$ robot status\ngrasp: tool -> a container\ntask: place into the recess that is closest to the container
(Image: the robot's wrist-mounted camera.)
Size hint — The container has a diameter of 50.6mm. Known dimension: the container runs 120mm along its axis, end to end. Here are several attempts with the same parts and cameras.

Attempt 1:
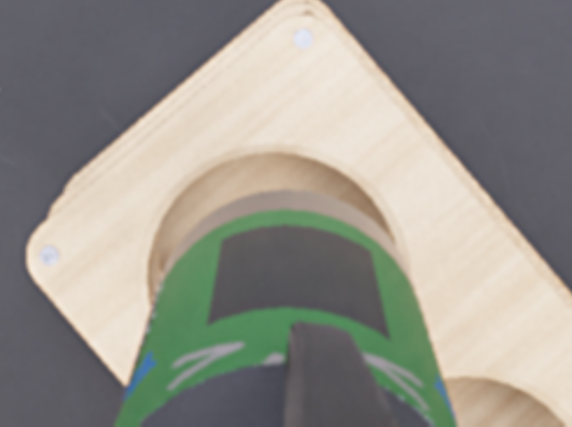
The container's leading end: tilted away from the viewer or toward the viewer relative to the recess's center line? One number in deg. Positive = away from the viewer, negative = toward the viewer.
0

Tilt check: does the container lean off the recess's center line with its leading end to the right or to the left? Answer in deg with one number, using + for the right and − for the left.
0

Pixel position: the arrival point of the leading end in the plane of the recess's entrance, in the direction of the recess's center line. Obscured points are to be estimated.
[286, 284]

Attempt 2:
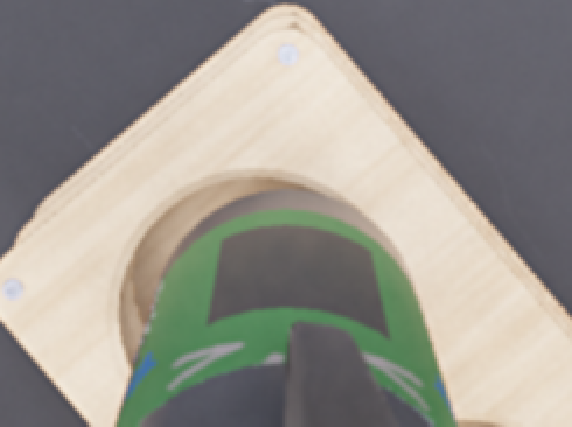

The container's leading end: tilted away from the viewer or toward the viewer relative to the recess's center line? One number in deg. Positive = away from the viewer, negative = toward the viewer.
0

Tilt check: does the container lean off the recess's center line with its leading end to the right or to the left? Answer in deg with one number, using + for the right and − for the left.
0

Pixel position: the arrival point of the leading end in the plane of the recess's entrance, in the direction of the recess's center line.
[286, 319]

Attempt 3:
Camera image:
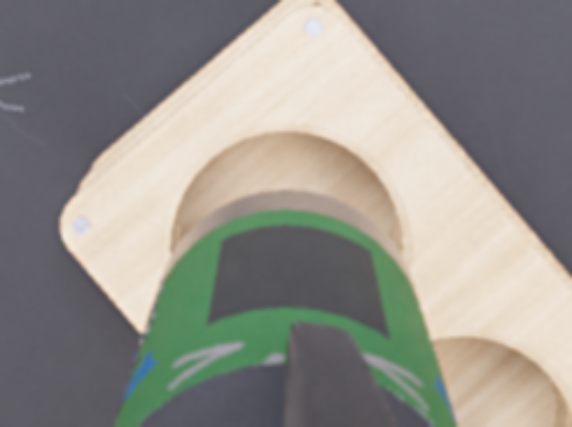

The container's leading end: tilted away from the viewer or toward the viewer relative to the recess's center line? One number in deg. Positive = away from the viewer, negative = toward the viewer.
0

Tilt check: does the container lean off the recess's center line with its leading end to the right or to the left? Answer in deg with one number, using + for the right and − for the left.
0

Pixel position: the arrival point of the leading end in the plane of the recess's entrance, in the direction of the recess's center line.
[286, 248]
